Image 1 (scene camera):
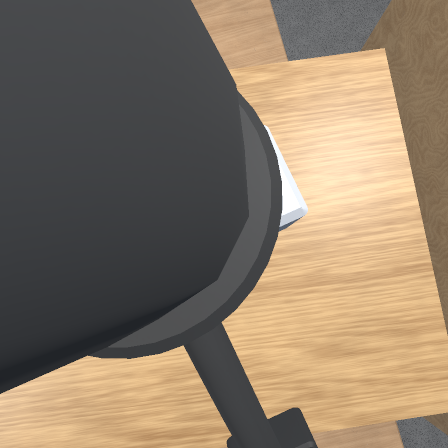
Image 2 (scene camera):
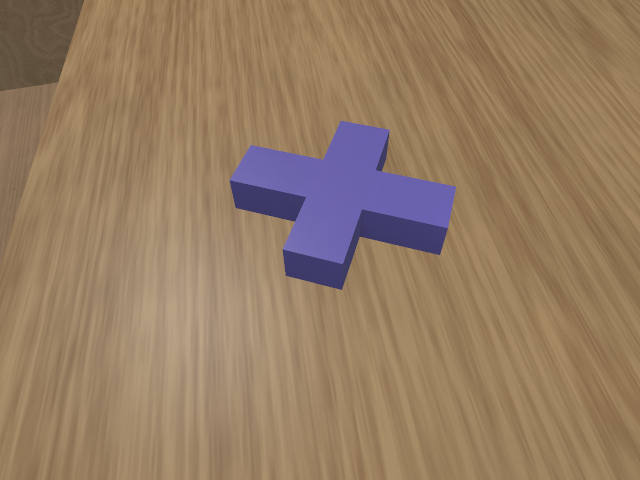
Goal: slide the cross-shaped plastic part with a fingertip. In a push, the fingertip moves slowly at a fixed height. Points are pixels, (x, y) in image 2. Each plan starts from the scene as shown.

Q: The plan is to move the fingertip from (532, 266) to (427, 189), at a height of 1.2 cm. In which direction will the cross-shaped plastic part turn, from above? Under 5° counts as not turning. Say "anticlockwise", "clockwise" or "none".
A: anticlockwise

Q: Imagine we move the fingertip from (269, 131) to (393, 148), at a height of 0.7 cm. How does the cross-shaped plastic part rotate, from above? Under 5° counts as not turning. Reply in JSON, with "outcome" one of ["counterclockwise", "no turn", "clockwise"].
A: {"outcome": "clockwise"}

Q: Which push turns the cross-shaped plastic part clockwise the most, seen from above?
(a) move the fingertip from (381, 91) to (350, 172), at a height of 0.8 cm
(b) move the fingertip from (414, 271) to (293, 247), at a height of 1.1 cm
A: (b)

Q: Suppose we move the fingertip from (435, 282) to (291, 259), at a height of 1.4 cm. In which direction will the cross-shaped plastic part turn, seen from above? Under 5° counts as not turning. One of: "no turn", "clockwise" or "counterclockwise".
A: clockwise
